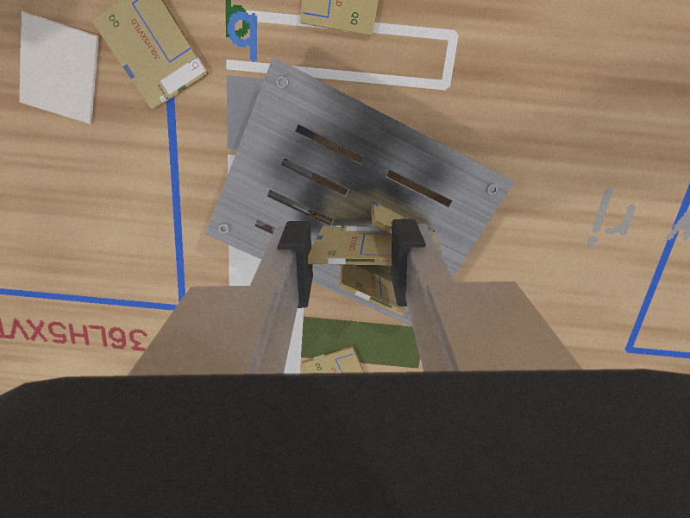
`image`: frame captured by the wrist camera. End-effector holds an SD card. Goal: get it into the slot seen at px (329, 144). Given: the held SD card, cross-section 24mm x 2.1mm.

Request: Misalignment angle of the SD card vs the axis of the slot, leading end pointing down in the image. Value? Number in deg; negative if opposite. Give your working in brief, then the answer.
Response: Leading end at (356, 228)
30 mm back along its center line: (349, 259)
If it were straight, that would be at (356, 262)
The difference has a component of 3.0 px up in the image
At about 3.21 px/mm, that's 3.0 / 3.21 = 0.9 mm
Its rear end leans asin(0.9 / 30) = 2° that way, so its leading end points down in the image
So: 2

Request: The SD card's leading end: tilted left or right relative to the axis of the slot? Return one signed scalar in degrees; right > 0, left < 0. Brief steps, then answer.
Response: Leading end at (356, 228)
30 mm back along its center line: (349, 259)
If it were straight, that would be at (356, 262)
The difference has a component of 6.5 px left
At about 3.48 px/mm, that's 6.5 / 3.48 = 1.9 mm
Its rear end leans asin(1.9 / 30) = 4° that way, so its leading end points right
So: 4

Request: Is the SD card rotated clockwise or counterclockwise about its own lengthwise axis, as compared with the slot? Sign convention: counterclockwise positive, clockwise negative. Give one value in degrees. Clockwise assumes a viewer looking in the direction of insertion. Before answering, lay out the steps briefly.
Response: Across its leading end, its midline runs from (323, 228) to (391, 228)
Matched to the slot, that would run from (326, 213) to (387, 243)
So it's rolled about 27° counterclockwise
So: 27

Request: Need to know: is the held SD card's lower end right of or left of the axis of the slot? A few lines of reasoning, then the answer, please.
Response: Leading end at (356, 228), slot at (329, 144)
Gap along the axis ≈ 3.9 mm
Pushed straight in, it lands at (357, 225)
Its miss has a component of 27.1 px right
Scale that way ≈ 2.89 px/mm
Offset = 27.1 / 2.89 = 9.4 mm
So: Right

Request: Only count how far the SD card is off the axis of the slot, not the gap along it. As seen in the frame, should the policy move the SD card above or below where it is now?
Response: Above

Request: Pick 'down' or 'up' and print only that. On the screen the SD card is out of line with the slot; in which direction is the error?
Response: down
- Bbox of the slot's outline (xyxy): [294, 124, 364, 164]
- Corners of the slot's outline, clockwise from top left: (297, 124), (364, 157), (360, 164), (294, 131)
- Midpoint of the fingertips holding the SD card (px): (351, 249)
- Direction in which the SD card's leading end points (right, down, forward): [0.09, -0.35, 0.93]
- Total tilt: 4 degrees
